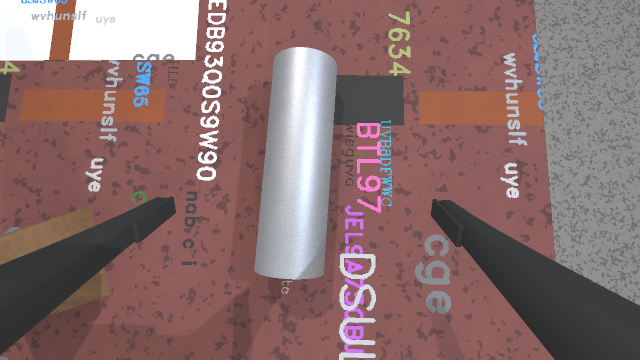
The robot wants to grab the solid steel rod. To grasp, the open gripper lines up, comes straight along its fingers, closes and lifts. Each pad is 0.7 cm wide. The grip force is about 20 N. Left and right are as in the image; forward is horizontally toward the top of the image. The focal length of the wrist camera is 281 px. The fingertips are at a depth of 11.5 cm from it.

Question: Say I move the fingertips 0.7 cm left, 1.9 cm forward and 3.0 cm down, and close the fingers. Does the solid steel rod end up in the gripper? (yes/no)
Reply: no

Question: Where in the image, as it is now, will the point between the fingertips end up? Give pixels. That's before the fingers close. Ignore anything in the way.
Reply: (294, 171)
